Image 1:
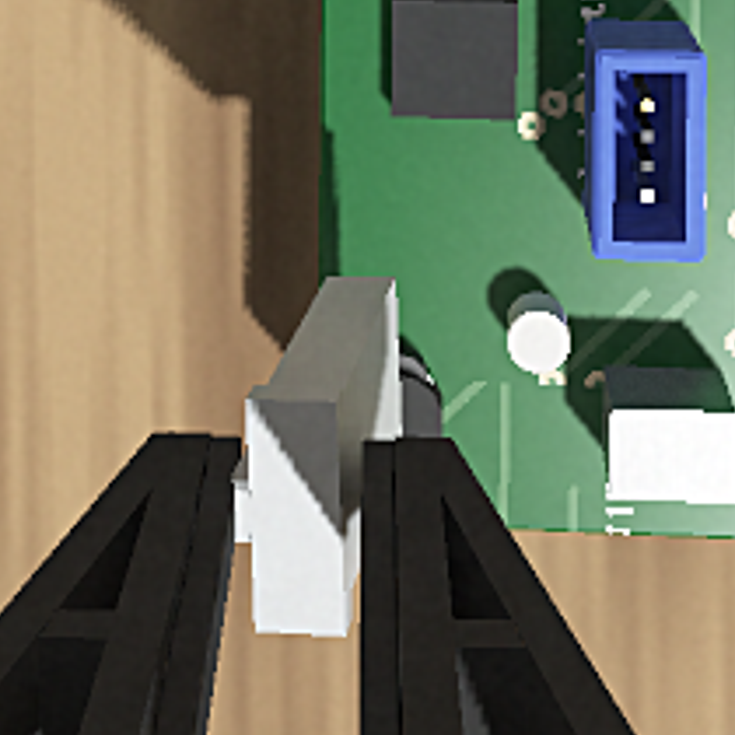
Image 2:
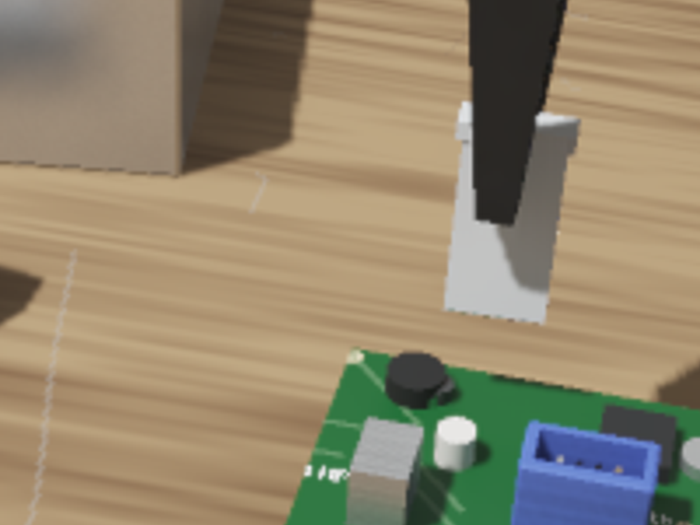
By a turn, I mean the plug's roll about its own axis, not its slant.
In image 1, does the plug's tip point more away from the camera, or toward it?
away
